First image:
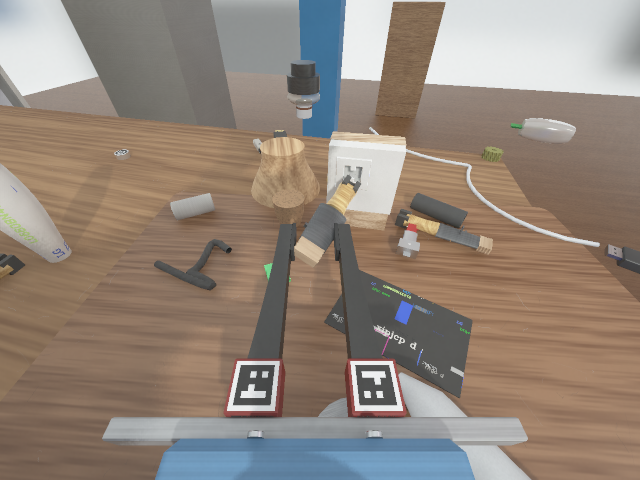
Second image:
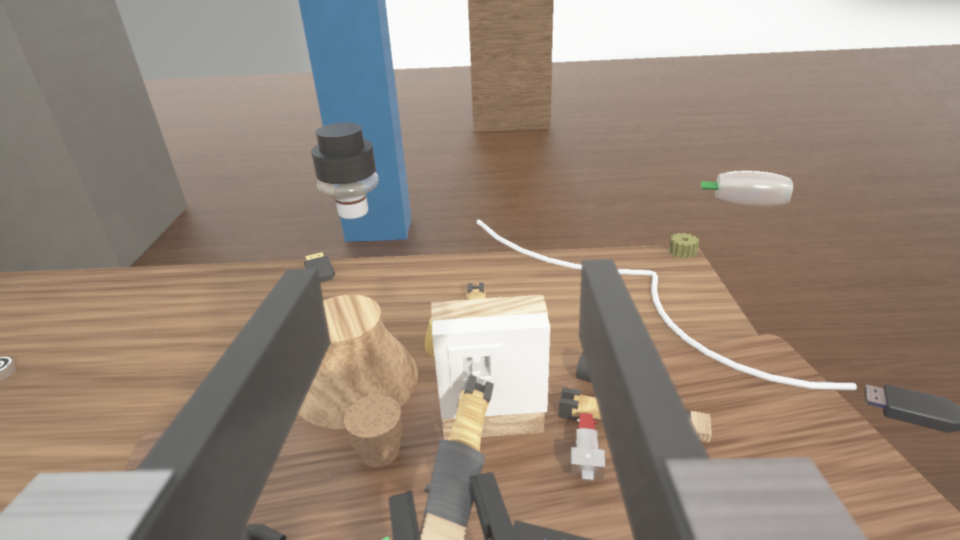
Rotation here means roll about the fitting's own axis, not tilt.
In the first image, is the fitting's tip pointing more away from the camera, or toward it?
away

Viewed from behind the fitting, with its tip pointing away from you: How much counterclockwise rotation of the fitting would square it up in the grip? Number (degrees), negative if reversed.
24

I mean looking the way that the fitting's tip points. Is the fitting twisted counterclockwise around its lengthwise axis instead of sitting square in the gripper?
no
